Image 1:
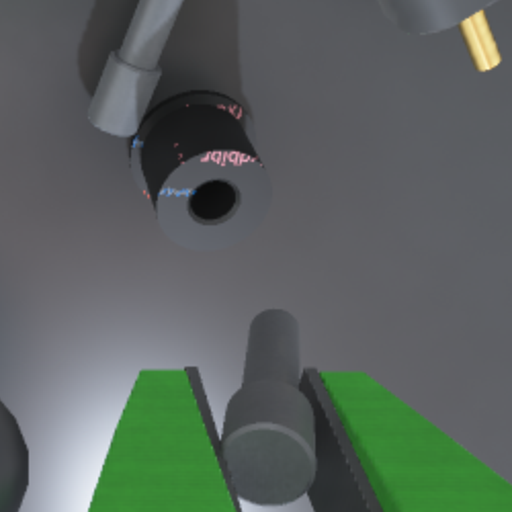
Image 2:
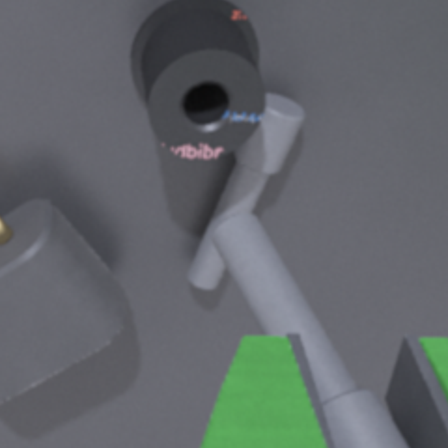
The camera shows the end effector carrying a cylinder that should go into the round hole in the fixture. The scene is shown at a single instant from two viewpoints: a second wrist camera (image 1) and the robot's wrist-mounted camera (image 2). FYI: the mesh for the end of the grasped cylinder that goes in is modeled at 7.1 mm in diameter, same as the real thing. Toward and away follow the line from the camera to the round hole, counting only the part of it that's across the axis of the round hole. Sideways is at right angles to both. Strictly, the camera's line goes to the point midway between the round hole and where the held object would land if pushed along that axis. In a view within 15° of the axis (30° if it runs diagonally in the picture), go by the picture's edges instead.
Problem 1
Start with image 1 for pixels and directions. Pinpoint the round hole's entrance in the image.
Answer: [213, 202]

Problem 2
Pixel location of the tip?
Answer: [274, 330]

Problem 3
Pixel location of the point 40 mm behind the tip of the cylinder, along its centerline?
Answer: [267, 449]

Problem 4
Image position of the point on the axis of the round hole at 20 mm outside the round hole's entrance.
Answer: [239, 262]

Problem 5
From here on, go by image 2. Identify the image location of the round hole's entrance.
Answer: [206, 106]

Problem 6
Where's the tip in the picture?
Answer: [233, 228]

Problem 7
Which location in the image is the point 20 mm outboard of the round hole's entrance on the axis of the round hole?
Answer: [221, 161]

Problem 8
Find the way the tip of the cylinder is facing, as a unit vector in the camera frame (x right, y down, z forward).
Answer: [-0.31, -0.77, 0.55]

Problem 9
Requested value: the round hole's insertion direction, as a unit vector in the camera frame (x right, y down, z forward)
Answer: [0.01, -0.62, 0.79]

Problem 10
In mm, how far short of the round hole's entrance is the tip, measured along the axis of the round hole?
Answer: 39 mm

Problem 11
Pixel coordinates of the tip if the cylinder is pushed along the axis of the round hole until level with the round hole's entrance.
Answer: [202, 108]

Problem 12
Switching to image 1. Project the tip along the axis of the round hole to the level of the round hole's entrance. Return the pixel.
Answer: [218, 200]

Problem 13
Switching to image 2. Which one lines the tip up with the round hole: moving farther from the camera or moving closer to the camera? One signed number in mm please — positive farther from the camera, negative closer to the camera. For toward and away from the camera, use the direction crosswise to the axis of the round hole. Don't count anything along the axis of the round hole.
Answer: 0

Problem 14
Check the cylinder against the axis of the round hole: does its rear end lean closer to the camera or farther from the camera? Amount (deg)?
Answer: farther, 21°

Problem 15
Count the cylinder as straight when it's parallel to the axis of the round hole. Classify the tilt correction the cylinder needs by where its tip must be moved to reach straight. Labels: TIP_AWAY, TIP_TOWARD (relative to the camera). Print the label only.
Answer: TIP_AWAY

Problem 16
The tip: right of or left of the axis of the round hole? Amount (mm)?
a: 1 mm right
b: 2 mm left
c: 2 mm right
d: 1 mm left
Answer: d

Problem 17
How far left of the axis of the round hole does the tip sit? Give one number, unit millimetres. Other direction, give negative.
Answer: +1
